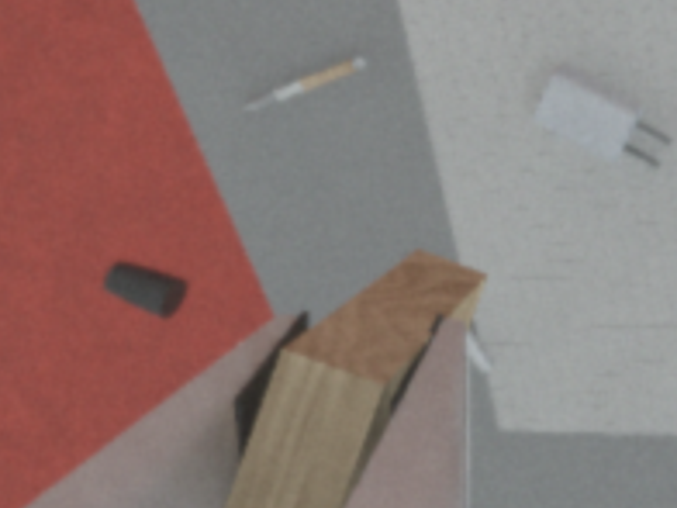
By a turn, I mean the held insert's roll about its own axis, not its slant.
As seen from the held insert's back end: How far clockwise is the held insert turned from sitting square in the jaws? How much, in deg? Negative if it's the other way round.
19
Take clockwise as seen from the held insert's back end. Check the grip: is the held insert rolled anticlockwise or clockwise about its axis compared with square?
clockwise
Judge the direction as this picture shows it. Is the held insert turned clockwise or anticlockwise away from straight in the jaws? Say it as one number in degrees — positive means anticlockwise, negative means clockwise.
-19
